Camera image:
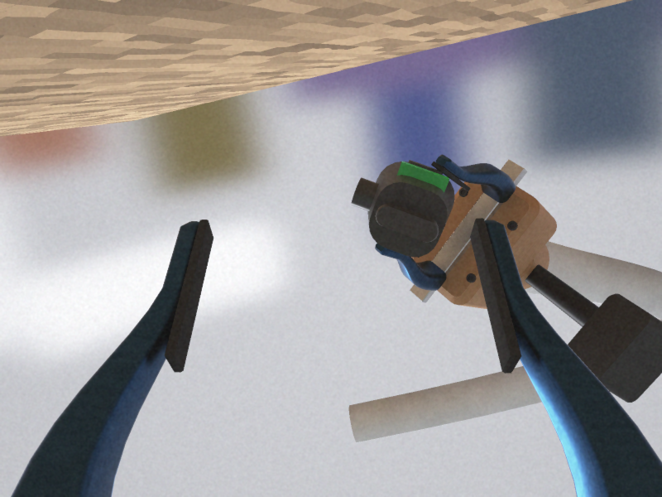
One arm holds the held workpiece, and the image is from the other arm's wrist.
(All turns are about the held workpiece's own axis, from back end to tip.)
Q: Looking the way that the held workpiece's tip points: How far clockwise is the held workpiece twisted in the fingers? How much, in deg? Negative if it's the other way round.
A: 15
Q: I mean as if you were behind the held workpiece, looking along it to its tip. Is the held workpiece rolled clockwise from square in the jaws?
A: yes
